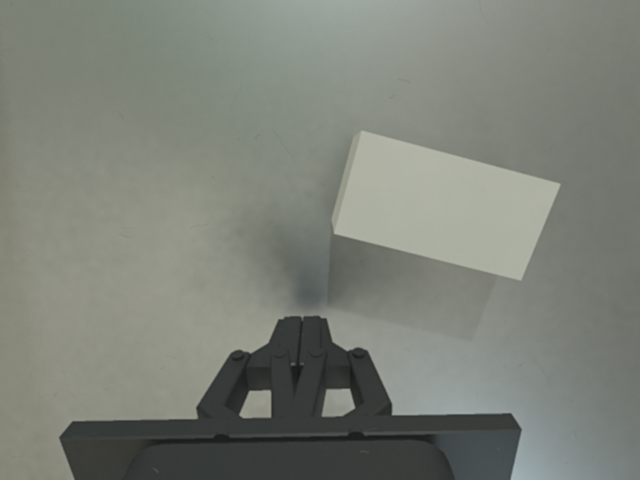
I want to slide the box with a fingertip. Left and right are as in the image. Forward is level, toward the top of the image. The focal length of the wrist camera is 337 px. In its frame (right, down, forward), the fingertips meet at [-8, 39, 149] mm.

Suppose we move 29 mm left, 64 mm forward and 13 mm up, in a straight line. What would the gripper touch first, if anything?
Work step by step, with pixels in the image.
Path of the gripper's tip: [302, 328] to [217, 182]
Height above the table: 14 mm to 27 mm
Nothing is in the way.
Answer: Nothing
